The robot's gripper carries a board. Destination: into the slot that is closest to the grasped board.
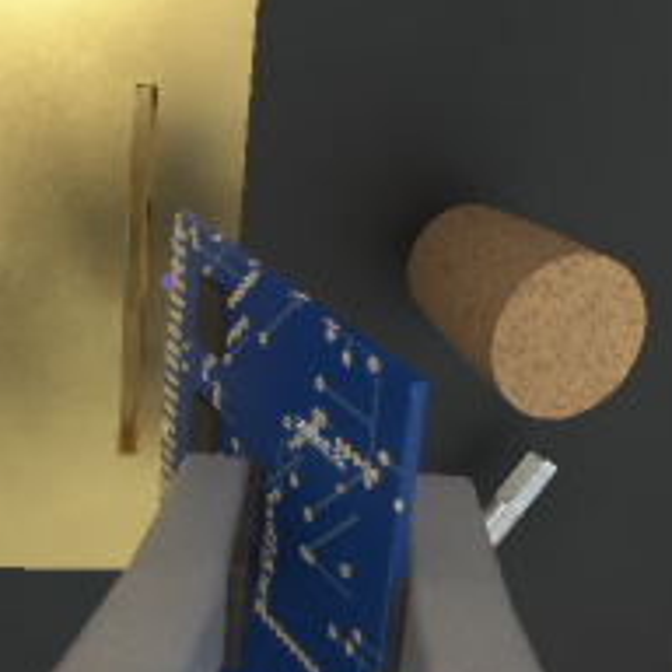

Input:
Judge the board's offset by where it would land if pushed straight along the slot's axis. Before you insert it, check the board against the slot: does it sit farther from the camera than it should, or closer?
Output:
Farther
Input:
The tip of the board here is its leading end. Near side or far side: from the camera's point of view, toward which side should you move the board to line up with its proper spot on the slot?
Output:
Near side
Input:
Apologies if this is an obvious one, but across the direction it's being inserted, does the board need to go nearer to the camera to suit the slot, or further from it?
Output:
nearer
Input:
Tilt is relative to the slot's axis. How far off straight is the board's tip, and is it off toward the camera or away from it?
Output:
5°, toward the camera
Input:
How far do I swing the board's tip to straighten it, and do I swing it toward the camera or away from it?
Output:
5°, away from the camera
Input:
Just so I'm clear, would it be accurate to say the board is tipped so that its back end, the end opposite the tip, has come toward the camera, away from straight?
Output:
No
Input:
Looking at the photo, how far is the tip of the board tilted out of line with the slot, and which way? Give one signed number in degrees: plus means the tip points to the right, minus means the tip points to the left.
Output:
-16°
